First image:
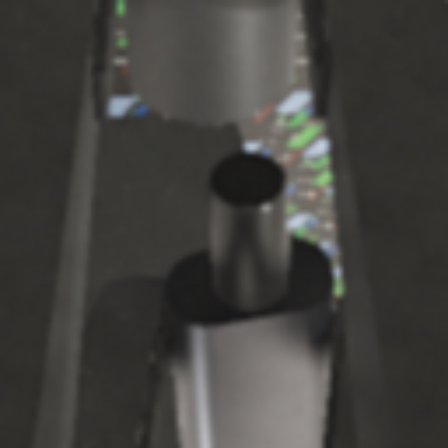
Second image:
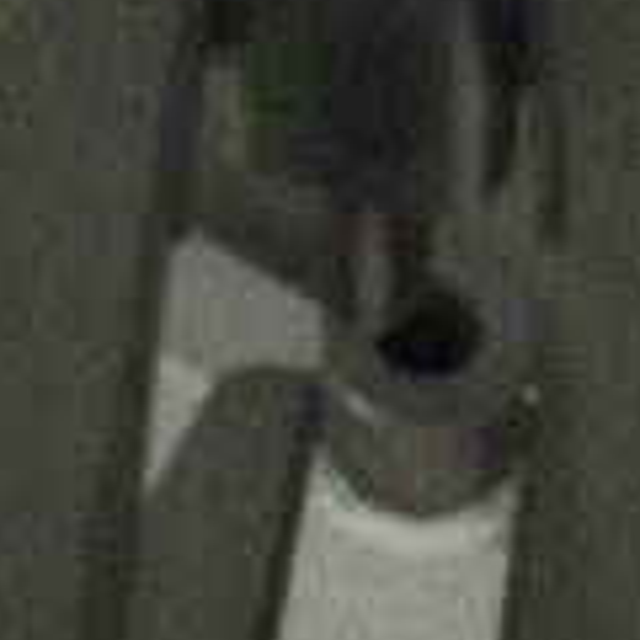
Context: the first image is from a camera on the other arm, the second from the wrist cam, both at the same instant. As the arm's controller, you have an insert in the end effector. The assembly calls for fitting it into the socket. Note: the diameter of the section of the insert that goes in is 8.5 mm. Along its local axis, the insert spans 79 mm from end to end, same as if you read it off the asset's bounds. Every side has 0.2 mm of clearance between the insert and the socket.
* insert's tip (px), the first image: [248, 179]
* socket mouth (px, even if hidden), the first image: [210, 72]
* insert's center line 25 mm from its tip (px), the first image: [251, 317]
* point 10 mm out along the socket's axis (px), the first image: [211, 146]
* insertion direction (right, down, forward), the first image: [0.01, -0.81, -0.59]
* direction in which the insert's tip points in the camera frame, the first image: [-0.01, -0.73, -0.68]
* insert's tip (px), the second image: [372, 285]
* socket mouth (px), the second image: [428, 326]
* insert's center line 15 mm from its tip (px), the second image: [369, 157]
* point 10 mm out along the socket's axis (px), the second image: [430, 266]
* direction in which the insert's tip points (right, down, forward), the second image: [-0.02, 0.64, 0.77]
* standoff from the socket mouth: 11.9 mm
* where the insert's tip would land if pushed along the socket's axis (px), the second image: [373, 356]
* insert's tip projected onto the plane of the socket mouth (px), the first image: [249, 91]
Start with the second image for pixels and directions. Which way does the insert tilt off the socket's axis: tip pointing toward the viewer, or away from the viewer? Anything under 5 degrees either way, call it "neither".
toward
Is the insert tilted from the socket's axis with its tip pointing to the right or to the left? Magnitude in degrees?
right, 1 degree
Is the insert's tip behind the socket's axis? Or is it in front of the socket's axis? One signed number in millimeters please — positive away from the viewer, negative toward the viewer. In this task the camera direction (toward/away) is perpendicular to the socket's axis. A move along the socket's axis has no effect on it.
-2.6
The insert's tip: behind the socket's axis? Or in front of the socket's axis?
in front
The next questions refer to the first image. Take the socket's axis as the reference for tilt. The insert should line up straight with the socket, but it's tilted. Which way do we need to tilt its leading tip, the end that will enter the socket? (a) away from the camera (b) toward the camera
a
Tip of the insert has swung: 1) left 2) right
1
